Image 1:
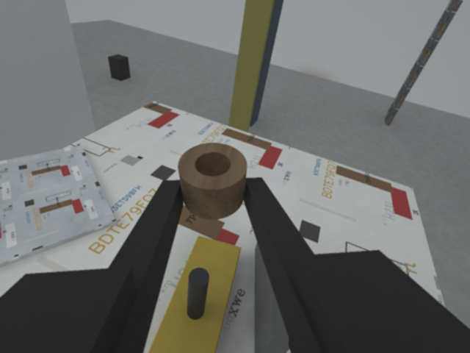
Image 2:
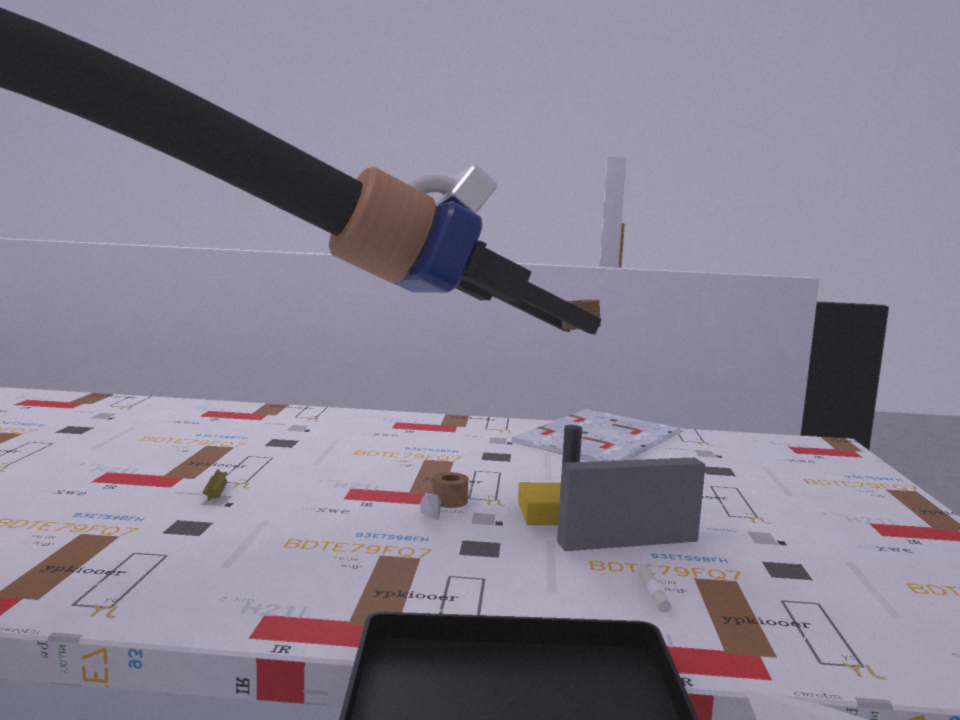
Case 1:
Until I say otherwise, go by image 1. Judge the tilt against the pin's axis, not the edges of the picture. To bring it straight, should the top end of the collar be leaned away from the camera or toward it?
Lean it 5 degrees away from the camera.

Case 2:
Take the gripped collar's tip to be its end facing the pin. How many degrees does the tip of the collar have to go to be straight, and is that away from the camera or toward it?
5°, toward the camera

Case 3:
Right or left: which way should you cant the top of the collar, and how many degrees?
Right, 6 degrees

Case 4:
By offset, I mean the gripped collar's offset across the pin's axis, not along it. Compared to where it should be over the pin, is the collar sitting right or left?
right

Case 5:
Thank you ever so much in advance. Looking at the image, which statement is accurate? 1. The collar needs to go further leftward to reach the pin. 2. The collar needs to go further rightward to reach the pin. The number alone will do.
1
